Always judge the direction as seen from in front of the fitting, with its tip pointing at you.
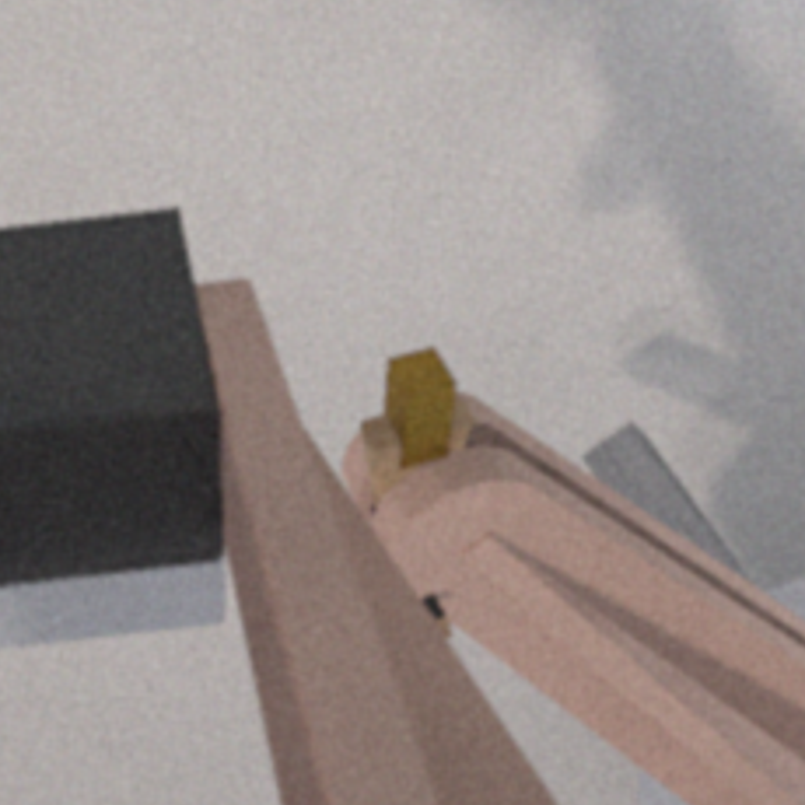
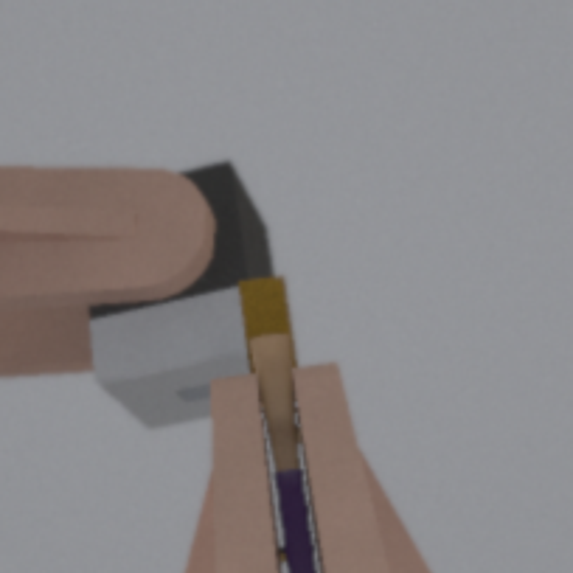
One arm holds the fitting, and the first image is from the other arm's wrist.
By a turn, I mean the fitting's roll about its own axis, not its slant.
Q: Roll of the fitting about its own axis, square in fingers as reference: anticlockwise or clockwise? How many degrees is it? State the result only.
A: 0°
